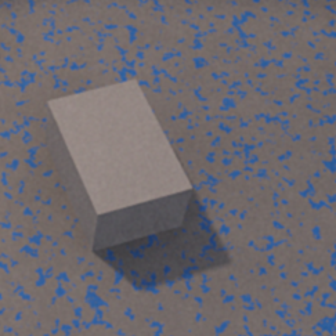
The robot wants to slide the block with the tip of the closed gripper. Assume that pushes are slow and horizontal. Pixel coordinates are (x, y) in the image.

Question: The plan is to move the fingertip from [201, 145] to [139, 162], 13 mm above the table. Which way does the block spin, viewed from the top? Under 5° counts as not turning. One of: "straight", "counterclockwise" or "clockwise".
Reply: straight
